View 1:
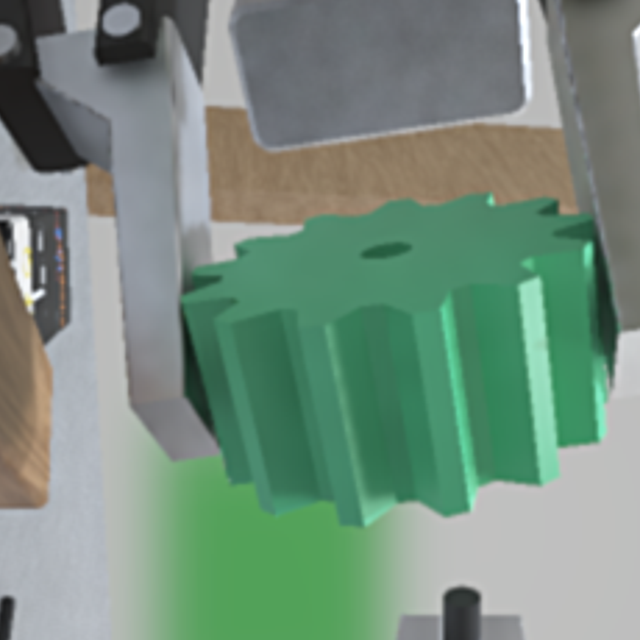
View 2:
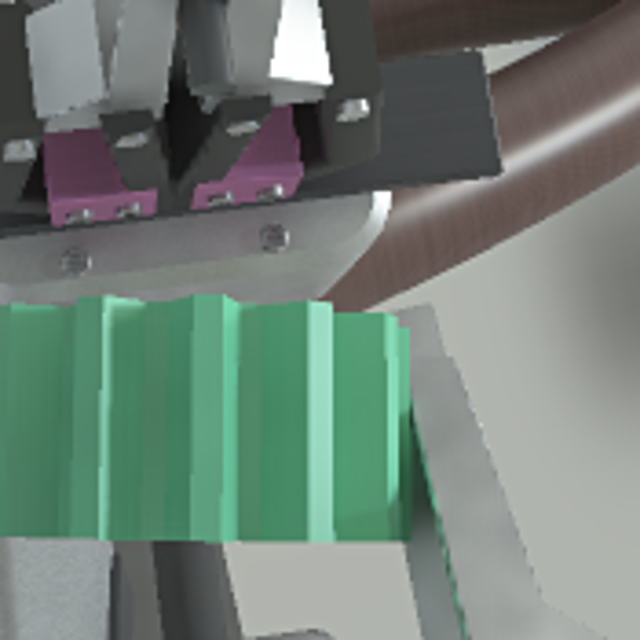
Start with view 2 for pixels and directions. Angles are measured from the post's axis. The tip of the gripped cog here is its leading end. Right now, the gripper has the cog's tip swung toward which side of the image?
Right
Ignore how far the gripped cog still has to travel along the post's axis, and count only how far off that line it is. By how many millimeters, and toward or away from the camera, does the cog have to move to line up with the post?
1.3 mm toward the camera.
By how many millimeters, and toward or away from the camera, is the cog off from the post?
1.3 mm away from the camera.
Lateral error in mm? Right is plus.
-6.2 mm
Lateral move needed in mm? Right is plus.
6.2 mm
